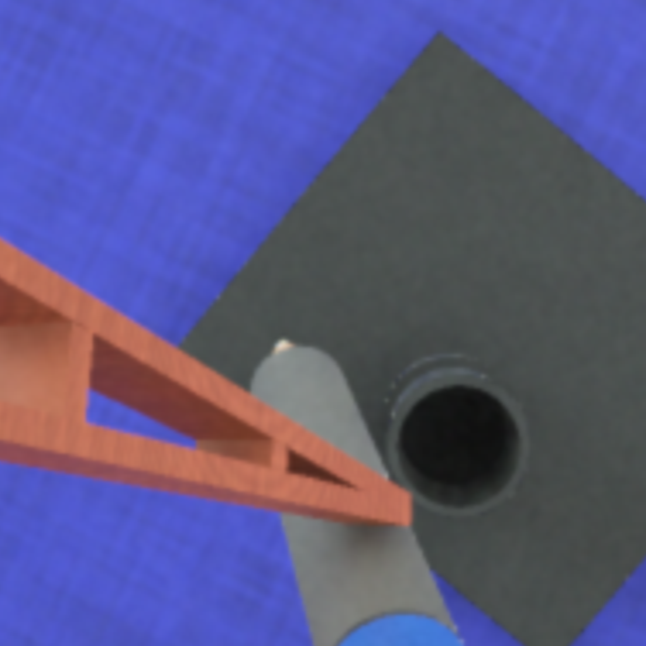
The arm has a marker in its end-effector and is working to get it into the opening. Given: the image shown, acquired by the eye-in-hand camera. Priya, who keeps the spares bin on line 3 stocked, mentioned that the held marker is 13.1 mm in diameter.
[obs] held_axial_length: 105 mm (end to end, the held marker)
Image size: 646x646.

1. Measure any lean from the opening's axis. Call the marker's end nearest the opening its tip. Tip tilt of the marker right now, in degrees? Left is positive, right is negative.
+11°
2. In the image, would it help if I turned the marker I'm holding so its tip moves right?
Yes
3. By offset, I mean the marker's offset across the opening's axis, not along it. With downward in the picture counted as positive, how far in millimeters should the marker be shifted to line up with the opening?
+15.9 mm
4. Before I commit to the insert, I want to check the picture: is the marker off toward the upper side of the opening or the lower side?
It's off toward the upper side in the picture.
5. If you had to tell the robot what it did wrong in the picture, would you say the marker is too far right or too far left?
I'd say it's too far left.
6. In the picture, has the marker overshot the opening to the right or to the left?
It has overshot to the left.
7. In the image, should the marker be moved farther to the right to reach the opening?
Yes
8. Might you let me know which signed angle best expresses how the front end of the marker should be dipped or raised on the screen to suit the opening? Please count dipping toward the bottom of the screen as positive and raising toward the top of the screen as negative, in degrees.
+17°
